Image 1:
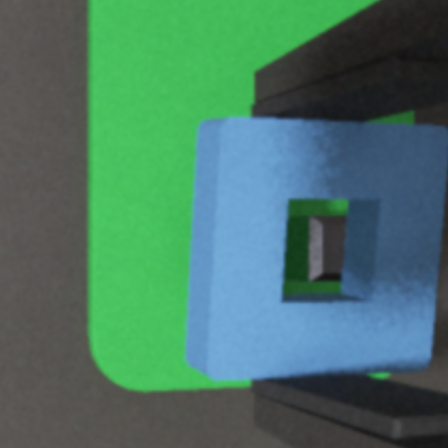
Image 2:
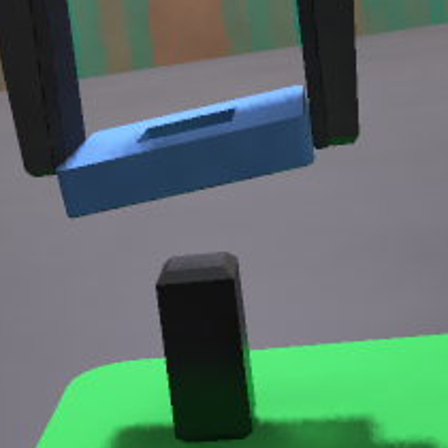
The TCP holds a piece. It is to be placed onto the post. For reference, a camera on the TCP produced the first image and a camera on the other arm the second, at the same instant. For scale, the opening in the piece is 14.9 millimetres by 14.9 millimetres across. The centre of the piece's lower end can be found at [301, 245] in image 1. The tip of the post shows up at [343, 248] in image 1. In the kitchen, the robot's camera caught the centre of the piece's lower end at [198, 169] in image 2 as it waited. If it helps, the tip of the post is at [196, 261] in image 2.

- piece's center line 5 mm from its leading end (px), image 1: [321, 249]
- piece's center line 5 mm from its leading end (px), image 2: [191, 138]
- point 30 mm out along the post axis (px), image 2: [170, 57]
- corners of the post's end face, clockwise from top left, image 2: [171, 256], [226, 251], [222, 266], [165, 271]
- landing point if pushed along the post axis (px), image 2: [207, 236]
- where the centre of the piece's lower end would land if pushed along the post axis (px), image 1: [263, 245]
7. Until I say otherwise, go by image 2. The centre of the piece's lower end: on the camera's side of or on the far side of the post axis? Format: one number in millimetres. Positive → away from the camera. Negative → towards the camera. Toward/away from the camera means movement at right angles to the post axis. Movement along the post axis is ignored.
15.0
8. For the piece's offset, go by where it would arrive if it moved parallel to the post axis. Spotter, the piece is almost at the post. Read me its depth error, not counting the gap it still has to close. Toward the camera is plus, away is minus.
-15.0 mm
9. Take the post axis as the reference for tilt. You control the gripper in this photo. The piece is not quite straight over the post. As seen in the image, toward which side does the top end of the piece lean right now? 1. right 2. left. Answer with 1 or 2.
2
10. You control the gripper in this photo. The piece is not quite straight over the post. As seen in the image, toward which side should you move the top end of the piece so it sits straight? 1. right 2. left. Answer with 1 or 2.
1
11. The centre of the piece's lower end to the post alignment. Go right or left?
left
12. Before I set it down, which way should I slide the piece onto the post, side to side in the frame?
Left
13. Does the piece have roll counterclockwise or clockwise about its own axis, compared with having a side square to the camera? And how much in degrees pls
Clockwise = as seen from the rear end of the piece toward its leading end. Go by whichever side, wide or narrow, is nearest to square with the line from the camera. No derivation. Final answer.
7 deg clockwise
